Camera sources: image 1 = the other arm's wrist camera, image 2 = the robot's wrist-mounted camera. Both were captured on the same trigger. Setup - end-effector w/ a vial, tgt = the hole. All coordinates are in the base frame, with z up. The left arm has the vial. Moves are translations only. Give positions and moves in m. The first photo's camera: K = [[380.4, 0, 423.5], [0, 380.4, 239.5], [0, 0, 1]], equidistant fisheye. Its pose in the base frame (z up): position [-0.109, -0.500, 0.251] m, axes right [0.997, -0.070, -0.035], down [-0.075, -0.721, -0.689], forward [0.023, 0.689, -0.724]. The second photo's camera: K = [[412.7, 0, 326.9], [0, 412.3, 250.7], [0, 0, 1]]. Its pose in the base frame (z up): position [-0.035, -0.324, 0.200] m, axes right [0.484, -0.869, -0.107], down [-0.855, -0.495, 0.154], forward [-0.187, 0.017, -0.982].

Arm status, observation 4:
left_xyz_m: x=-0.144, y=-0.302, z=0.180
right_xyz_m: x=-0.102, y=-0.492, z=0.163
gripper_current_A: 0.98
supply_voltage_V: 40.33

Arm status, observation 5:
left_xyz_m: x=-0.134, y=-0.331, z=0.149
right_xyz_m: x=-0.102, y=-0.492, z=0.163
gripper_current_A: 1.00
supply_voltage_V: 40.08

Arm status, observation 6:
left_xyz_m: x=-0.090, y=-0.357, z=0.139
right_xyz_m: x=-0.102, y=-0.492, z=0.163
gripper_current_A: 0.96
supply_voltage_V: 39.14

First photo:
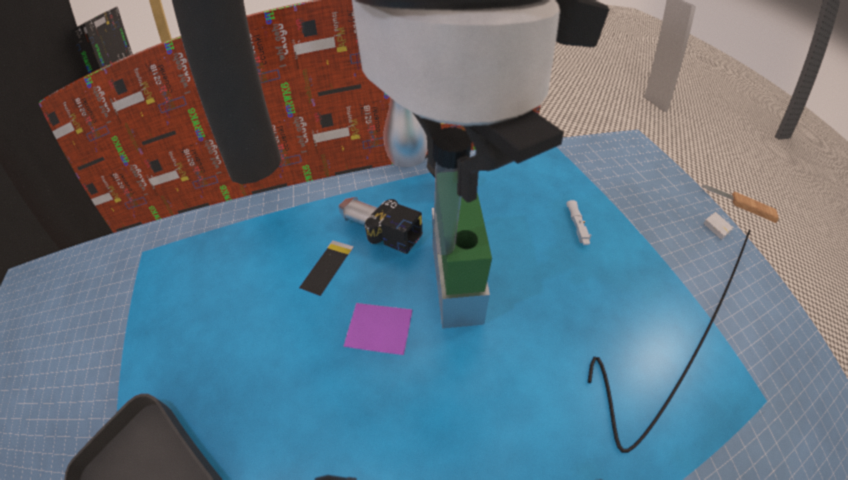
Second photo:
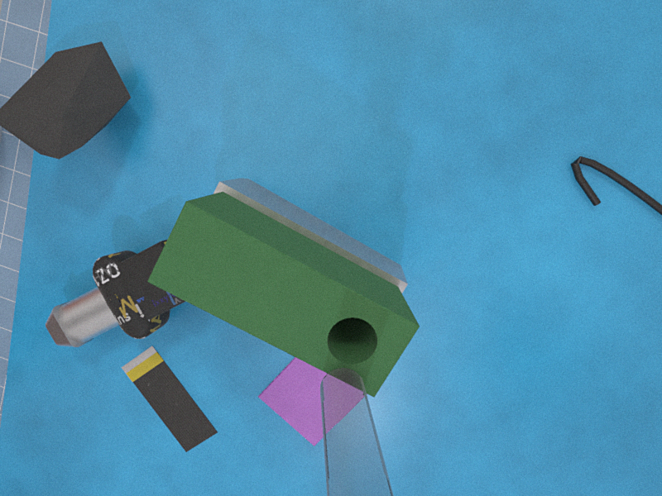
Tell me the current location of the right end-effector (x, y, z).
x=-0.102, y=-0.492, z=0.163
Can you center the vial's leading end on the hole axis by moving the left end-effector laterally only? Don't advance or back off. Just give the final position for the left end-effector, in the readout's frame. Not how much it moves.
x=-0.076, y=-0.353, z=0.140
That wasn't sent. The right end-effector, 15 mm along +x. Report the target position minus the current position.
x=0.015, y=0.000, z=0.000
